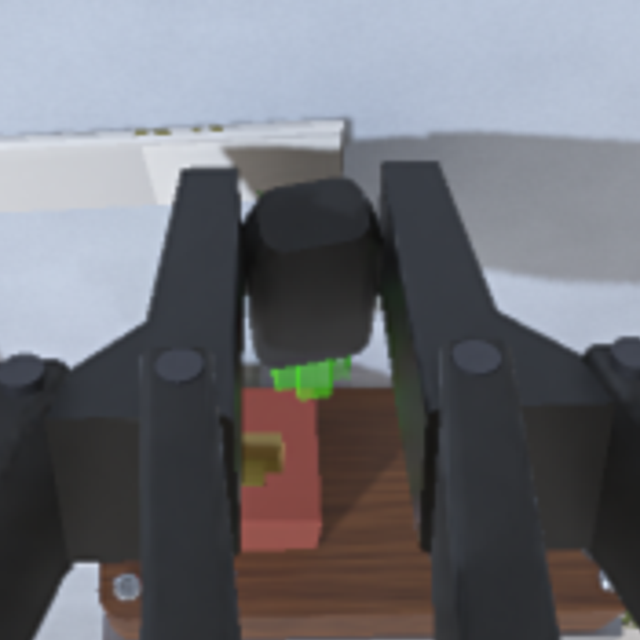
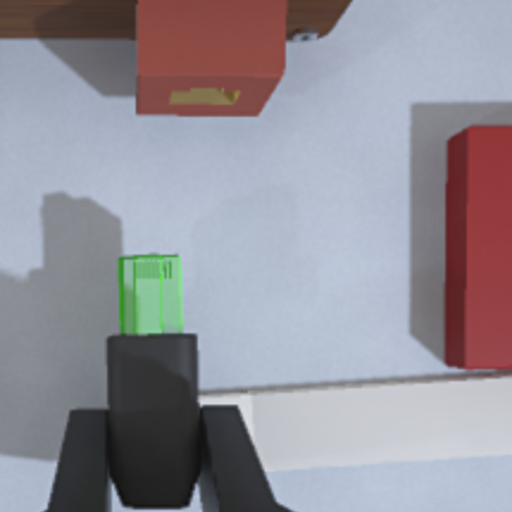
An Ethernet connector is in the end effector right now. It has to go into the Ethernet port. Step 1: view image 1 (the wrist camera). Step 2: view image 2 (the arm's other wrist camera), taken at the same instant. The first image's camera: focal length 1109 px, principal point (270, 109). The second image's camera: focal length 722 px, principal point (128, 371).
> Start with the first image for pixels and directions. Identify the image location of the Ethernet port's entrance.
(247, 453)

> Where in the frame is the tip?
(308, 365)

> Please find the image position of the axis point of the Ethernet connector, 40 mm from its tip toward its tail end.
(311, 246)

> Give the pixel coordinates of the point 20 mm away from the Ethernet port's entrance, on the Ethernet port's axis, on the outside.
(248, 413)

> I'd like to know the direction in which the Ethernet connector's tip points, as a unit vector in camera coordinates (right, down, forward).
[0.02, 0.57, 0.82]

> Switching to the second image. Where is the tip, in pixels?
(150, 256)

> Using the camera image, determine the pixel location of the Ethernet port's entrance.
(203, 98)

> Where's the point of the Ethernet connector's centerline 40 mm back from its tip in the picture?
(155, 460)

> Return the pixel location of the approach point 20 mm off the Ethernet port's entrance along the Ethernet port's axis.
(202, 207)

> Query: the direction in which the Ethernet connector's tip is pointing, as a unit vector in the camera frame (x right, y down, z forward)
[-0.03, -1.00, -0.06]

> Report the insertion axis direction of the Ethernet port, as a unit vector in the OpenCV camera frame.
[0.01, -1.00, -0.07]

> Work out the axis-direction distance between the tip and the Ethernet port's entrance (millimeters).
29.0 mm

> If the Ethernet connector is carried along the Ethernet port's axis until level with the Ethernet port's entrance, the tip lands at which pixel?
(151, 104)

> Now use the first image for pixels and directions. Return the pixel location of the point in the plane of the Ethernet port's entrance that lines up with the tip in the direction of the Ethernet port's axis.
(301, 428)

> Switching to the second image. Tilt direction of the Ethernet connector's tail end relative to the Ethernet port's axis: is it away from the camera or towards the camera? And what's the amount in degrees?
0 deg

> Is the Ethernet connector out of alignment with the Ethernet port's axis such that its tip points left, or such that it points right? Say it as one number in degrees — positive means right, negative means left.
-2

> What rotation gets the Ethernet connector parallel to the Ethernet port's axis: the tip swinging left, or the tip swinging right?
Right

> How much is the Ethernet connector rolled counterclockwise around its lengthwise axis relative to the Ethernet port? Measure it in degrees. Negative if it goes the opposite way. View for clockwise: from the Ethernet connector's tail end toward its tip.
9

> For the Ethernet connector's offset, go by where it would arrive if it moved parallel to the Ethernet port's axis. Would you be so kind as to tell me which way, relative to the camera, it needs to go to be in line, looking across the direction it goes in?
Toward the camera

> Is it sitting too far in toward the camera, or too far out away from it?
Too far out away from it

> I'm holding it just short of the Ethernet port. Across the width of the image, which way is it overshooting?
To the left.

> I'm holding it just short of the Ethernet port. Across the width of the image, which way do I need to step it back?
To the right.

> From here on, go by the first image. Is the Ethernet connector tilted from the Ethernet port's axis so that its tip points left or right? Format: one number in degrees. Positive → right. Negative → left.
2

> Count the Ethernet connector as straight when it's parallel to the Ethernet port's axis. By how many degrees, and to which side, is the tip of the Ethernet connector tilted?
2° to the right
